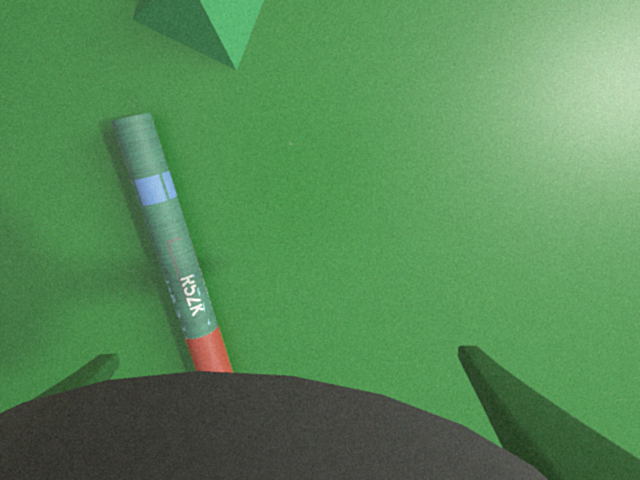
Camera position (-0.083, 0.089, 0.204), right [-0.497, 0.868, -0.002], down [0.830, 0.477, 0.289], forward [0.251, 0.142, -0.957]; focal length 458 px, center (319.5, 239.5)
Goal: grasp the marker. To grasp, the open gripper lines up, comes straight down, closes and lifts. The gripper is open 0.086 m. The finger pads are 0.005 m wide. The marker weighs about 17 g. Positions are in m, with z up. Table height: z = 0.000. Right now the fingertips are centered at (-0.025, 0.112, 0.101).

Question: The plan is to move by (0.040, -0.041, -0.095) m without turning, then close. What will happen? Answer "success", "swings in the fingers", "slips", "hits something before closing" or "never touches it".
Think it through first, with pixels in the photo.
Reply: Open fingertips: (90, 276) and (276, 271)
Their height above the table: 0.006 m
Way in: clear.
The fingers overlap it by 0.010 m from their tips.
Width at the pads: 0.016 m
Once gripped, the pads press on it about 10° from head-on.
Weight: about 17 g
Center of mass: (182, 273), 0.001 m horizontally from the middle of where it's gripped
The pads can hold that.
Answer: success

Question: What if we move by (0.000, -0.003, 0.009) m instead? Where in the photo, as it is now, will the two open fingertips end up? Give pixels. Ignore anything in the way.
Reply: (91, 376) and (459, 367)

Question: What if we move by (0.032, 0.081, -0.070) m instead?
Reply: (327, 409) and (521, 405)

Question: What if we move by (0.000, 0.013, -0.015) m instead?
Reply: (182, 352) and (481, 345)

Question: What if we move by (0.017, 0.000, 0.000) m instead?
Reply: (93, 410) and (419, 402)

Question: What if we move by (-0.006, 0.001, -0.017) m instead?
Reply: (155, 316) and (456, 308)

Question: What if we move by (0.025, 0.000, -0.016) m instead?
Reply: (110, 393) and (395, 386)
